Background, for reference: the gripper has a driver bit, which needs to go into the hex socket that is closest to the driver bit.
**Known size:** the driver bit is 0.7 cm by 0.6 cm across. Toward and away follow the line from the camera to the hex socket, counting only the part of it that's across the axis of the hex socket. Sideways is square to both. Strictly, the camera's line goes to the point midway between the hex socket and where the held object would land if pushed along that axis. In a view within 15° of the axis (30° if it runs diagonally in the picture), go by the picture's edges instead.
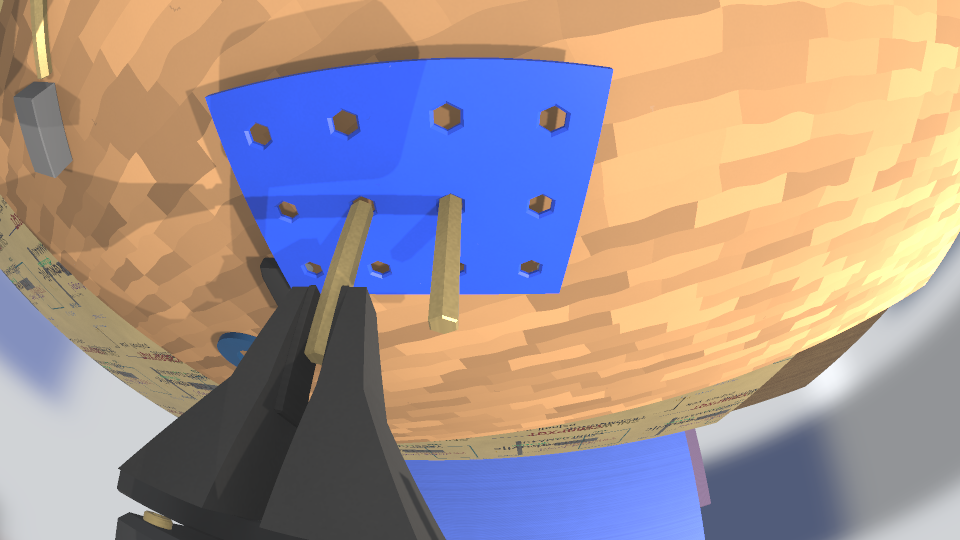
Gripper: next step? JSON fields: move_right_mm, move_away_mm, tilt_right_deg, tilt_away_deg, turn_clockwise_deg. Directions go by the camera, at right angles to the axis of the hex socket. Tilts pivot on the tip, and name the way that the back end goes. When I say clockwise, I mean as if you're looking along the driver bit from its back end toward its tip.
{"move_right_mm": 0.0, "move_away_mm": 0.0, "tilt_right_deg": 0, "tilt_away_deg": 0, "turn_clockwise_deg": 0}
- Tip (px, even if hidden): [362, 208]
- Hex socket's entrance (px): [363, 208]
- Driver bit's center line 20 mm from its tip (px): [346, 260]
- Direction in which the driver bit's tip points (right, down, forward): [-0.02, -0.75, 0.66]

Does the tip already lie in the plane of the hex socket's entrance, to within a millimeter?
Yes
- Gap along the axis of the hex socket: 0.2 mm
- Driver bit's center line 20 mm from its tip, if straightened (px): [345, 259]
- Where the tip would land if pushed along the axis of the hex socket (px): [362, 208]
